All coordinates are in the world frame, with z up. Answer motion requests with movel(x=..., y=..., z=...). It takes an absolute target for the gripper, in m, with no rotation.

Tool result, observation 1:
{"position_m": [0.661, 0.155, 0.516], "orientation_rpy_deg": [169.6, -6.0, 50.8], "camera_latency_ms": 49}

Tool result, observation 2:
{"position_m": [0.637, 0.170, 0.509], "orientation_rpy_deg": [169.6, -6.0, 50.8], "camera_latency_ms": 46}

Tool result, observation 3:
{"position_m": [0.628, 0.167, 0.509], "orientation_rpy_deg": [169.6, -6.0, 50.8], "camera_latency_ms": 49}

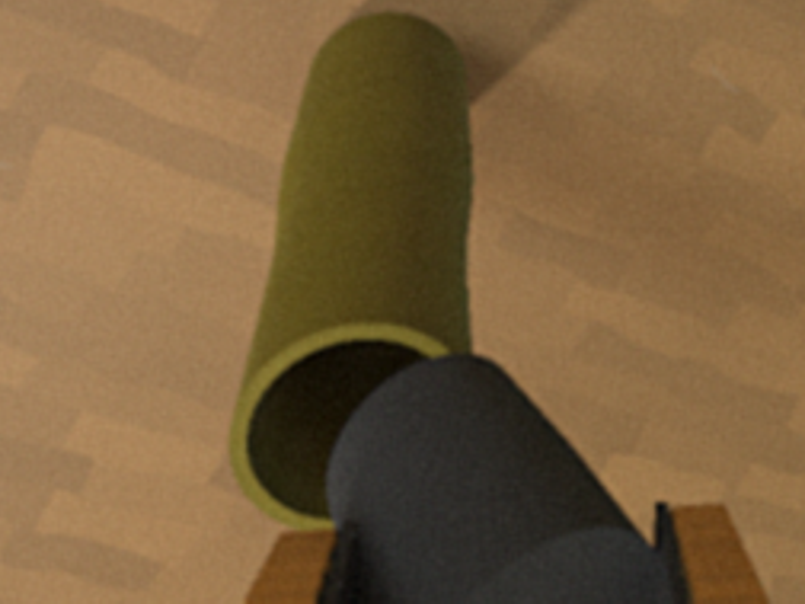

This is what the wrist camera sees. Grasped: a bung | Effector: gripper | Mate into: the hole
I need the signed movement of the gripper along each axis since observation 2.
[-0.009, -0.003, 0.000]
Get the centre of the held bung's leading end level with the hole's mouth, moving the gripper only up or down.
movel(x=0.628, y=0.167, z=0.495)
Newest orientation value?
[169.6, -6.0, 50.8]
